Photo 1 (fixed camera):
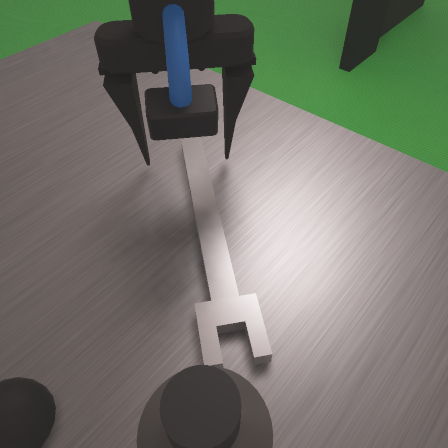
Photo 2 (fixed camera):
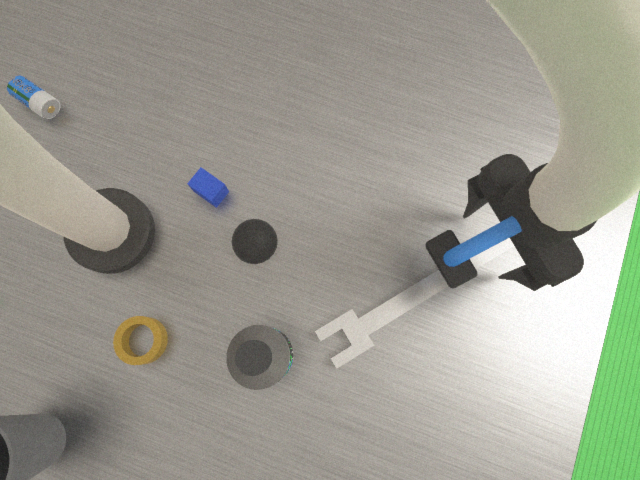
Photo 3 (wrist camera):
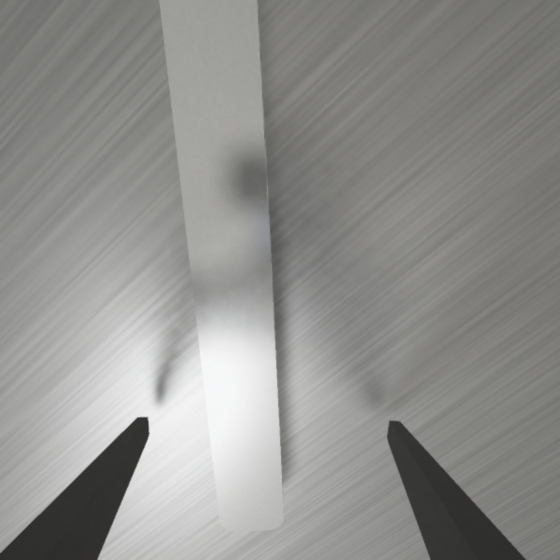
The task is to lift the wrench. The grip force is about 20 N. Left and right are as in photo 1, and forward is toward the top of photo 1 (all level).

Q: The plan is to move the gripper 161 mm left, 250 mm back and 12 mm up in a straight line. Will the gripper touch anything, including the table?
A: Yes
